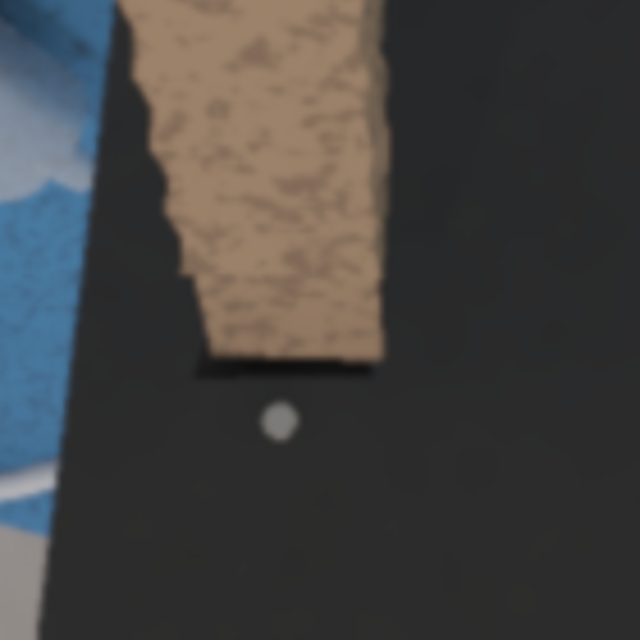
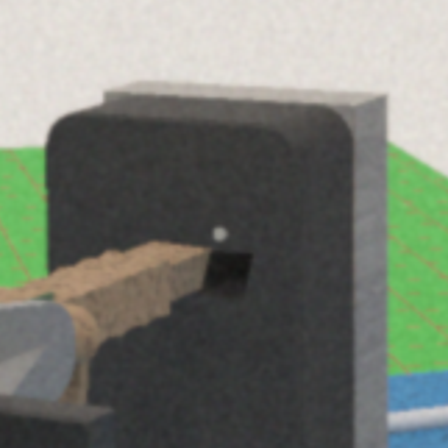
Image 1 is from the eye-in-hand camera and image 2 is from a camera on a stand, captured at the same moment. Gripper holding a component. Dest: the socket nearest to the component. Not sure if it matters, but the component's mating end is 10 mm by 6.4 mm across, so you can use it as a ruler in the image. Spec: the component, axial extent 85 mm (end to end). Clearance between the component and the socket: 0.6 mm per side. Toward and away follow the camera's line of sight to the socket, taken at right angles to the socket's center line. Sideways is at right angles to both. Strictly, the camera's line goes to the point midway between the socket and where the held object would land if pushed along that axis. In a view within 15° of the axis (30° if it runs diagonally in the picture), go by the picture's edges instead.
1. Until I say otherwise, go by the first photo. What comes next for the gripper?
Tilt the component's rear end 2 deg to the left, pivoting on its tip. Shift the component 1.2 mm to the left and 3.6 mm further from the camera. Then slide it straight in.
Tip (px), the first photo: (302, 306)
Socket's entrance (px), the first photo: (285, 319)
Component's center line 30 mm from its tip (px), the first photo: (268, 61)
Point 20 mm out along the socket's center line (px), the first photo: (250, 181)
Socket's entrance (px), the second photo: (220, 274)
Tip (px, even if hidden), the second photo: (182, 265)
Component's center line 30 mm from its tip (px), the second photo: (86, 303)
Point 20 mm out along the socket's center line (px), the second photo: (166, 299)
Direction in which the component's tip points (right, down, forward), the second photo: [0.48, -0.14, 0.86]
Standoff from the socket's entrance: 9.6 mm
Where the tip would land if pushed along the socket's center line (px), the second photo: (208, 253)
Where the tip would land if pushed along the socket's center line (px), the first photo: (316, 367)
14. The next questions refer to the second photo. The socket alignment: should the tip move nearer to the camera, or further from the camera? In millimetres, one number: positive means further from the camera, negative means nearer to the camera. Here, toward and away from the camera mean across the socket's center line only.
-0.5
